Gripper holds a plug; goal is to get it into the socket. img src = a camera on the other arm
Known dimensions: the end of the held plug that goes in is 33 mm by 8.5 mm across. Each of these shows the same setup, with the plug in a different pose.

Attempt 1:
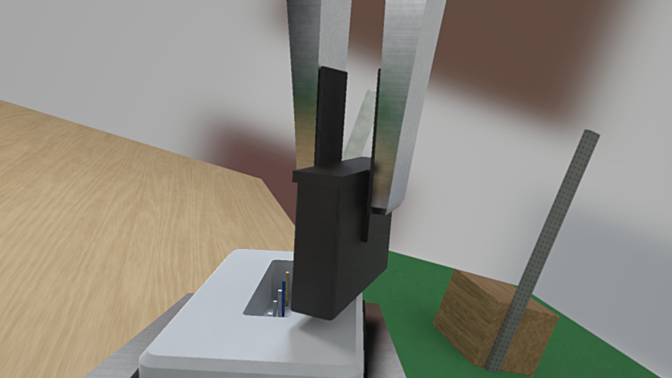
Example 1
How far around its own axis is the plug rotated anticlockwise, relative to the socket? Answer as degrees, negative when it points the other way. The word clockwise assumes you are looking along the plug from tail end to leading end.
-20
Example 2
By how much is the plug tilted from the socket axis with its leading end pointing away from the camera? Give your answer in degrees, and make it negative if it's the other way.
0
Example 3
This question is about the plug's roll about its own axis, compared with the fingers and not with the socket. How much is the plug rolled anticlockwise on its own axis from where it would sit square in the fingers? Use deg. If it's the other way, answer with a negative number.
0
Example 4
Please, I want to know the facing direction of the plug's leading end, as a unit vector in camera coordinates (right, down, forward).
[-0.07, 0.98, 0.17]
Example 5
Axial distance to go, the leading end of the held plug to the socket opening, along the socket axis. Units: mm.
2 mm

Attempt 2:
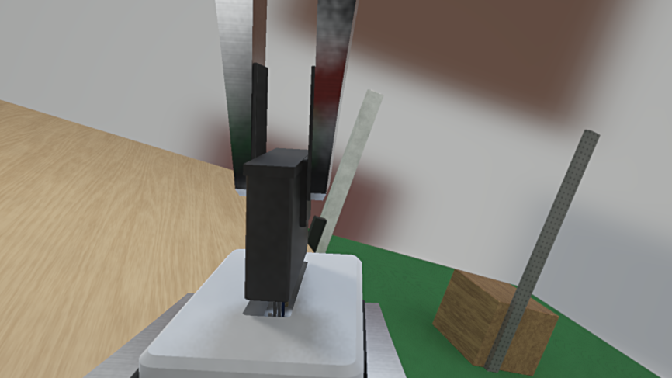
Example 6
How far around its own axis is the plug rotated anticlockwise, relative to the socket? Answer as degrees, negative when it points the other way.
0
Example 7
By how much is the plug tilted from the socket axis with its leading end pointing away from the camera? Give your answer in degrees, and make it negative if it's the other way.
0
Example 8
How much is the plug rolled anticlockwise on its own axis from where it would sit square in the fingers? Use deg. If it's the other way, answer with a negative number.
0
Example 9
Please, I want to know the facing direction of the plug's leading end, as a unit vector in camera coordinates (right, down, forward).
[-0.05, 0.98, 0.17]
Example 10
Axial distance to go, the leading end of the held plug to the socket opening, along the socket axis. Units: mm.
3 mm

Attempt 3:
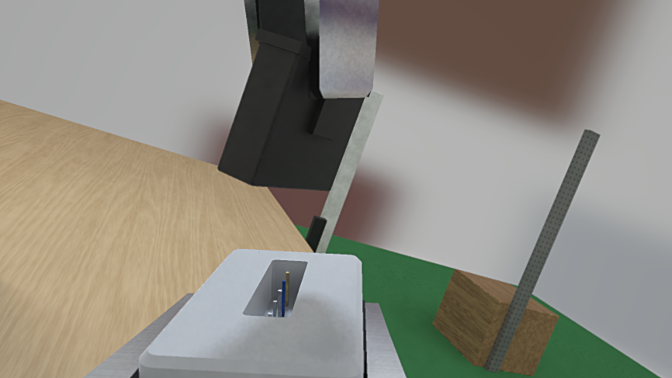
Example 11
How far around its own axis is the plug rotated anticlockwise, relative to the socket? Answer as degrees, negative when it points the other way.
-23
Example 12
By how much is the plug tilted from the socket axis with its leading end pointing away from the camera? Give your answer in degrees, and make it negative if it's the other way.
-1
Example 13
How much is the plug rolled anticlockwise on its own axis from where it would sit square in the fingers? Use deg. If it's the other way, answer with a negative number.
30
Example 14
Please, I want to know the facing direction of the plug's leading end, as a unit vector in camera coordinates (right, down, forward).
[-0.35, 0.93, 0.11]
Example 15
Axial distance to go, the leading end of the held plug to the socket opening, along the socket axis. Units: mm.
23 mm

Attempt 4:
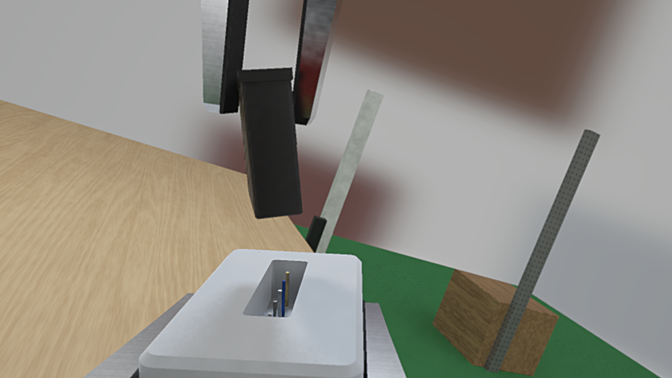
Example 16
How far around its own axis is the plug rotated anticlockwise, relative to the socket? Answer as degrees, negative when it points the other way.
15
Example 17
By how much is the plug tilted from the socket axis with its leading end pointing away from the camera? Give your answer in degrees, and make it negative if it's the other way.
-2
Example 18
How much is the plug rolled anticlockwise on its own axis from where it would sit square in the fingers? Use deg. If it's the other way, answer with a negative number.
14
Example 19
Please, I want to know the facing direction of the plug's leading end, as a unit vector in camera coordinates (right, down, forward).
[0.07, 0.99, 0.15]
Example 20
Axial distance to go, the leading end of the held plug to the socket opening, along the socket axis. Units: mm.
19 mm

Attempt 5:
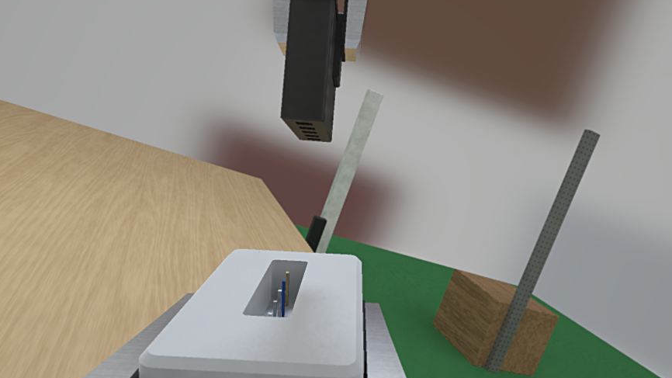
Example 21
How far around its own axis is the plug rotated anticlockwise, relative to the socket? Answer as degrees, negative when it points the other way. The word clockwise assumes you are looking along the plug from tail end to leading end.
0
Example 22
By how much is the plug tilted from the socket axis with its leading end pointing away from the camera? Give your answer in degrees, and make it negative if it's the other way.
-11
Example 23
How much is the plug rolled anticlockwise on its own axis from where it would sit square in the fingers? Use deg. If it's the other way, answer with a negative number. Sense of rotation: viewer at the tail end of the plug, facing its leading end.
0
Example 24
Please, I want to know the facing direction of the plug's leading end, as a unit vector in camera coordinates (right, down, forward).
[-0.08, 1.00, -0.02]
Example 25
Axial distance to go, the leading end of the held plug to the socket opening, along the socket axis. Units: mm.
33 mm
